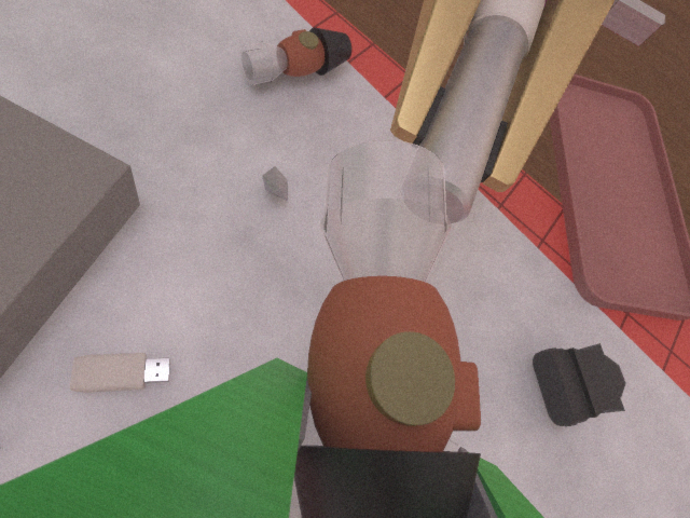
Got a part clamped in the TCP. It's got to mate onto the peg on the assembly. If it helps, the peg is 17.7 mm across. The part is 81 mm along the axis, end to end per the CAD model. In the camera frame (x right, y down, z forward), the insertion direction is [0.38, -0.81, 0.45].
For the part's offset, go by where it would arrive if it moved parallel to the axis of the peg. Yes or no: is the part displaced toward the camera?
Yes

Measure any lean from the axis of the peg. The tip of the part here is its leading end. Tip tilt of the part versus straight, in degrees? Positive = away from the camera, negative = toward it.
-5°

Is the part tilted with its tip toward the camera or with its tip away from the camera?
It's tilted 5° with its tip toward the camera.

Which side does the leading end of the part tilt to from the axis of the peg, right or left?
left

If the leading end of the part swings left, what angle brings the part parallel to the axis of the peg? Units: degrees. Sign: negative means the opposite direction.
-21

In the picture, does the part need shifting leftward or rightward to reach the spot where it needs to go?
It needs shifting rightward.

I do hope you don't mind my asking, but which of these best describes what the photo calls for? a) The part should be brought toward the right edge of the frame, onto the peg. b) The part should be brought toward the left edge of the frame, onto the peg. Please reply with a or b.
a
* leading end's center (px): x=385, y=173
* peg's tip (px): x=433, y=205
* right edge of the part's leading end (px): x=442, y=178
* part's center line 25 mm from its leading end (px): x=384, y=280
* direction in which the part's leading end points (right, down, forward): [0.04, -0.93, 0.38]
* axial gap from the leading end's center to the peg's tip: 4.7 mm
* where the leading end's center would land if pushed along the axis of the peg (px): x=392, y=158
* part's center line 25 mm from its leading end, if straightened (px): x=341, y=266
